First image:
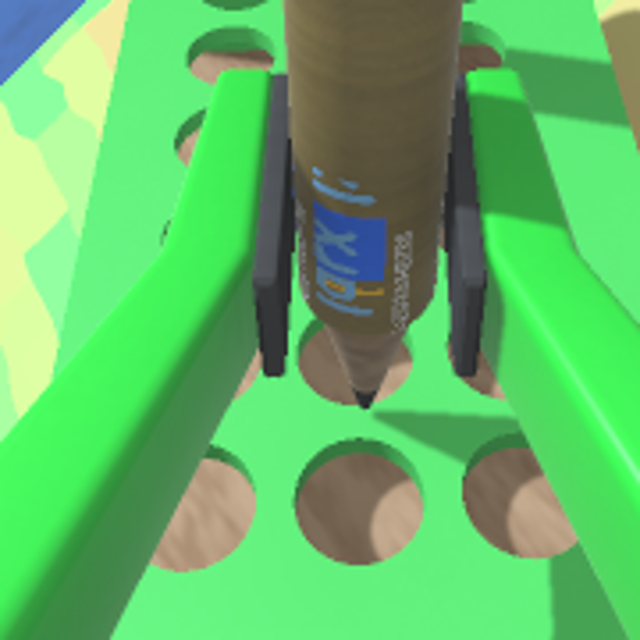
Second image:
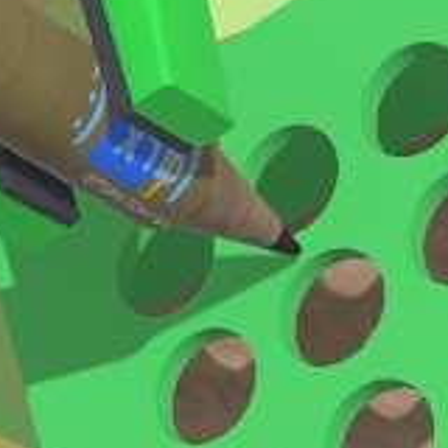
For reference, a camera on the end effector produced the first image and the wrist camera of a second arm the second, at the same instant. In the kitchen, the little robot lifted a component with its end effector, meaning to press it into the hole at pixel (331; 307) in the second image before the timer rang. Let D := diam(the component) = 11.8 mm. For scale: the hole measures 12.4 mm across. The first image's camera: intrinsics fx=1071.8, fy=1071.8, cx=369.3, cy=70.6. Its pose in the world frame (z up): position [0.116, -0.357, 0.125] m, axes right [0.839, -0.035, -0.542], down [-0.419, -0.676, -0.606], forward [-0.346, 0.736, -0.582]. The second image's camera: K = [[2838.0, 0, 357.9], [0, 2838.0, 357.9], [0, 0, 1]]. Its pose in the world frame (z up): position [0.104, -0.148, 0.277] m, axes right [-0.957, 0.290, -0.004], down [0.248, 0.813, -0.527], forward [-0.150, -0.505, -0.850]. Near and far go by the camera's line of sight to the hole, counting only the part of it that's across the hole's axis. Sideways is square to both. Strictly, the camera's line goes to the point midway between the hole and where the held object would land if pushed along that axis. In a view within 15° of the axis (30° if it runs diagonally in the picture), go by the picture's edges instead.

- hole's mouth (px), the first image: (355, 352)
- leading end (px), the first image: (365, 404)
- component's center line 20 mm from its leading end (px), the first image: (367, 287)
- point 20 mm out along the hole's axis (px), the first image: (352, 231)
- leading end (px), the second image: (297, 250)
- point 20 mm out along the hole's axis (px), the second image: (217, 237)
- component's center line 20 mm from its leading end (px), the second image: (178, 176)
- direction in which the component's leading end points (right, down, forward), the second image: [0.54, 0.32, 0.78]
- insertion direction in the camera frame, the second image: [0.52, 0.31, 0.80]
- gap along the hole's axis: 1 mm
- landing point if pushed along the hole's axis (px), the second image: (304, 255)
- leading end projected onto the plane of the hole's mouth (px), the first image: (365, 412)
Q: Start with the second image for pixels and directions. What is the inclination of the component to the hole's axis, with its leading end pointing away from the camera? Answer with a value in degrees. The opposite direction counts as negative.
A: -1
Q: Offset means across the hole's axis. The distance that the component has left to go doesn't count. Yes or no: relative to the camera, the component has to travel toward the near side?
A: Yes
